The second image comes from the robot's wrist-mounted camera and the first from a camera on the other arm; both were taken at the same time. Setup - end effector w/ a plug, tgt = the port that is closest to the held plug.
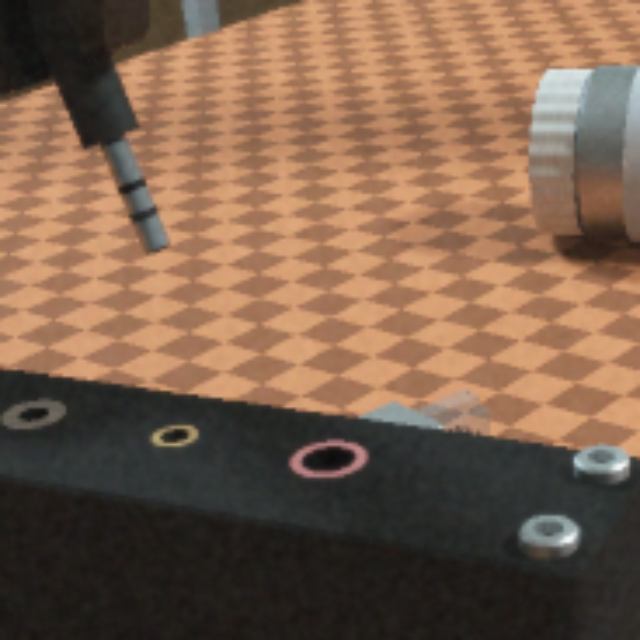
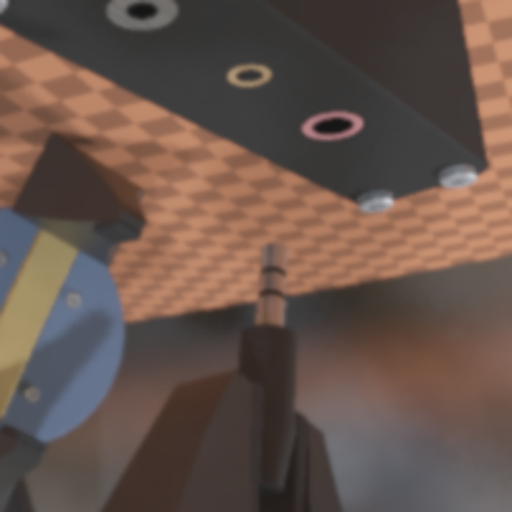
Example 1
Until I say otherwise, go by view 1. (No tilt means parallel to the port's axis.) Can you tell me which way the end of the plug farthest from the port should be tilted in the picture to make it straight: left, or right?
Right

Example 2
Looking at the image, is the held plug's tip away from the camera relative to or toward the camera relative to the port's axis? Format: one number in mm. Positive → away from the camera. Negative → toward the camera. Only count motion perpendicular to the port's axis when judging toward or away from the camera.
-0.8

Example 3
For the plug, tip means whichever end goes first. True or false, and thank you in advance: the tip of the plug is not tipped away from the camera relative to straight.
True
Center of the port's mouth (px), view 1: [175, 436]
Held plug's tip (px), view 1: [158, 251]
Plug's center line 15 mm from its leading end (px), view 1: [108, 130]
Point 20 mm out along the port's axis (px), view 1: [148, 292]
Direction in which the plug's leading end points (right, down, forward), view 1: [0.33, 0.86, 0.39]
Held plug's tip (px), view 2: [274, 247]
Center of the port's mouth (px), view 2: [249, 75]
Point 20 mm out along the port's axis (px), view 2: [258, 207]
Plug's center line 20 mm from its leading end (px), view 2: [266, 380]
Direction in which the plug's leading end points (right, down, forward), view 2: [-0.03, -0.77, 0.64]
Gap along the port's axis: 25.3 mm
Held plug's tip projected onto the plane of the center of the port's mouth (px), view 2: [261, 79]
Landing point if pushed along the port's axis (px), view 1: [191, 436]

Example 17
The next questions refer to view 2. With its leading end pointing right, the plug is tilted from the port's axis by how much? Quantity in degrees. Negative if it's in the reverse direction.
7

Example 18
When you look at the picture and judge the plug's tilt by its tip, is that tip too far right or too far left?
The tip is too far right.
